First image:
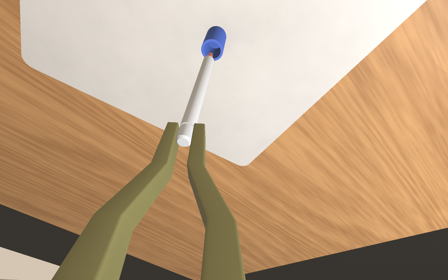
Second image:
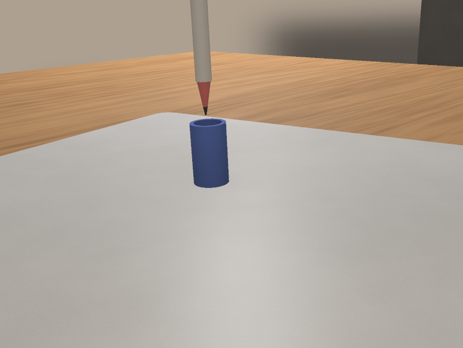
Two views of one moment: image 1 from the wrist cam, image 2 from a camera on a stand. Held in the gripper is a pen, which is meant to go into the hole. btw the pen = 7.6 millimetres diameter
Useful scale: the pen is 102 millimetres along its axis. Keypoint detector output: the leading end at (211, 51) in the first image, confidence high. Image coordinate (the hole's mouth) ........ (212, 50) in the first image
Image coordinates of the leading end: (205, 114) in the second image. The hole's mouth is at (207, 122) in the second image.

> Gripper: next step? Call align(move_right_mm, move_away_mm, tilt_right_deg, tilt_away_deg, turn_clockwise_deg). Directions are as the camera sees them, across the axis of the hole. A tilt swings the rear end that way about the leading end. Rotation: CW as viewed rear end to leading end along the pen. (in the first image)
align(0.2, 0.6, 0, 0, 0)

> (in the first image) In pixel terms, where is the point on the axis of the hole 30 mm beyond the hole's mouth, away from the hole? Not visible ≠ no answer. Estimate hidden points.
(206, 67)

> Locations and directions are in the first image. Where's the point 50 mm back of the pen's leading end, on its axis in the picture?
(201, 84)

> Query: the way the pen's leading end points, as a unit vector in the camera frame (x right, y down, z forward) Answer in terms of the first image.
[0.09, -0.68, 0.72]

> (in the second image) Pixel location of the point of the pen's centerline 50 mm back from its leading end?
(198, 2)

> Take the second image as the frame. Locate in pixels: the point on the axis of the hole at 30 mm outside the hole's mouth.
(203, 57)

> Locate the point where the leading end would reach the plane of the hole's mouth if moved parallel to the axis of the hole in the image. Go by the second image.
(206, 122)

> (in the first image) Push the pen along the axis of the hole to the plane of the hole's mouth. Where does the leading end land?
(212, 49)
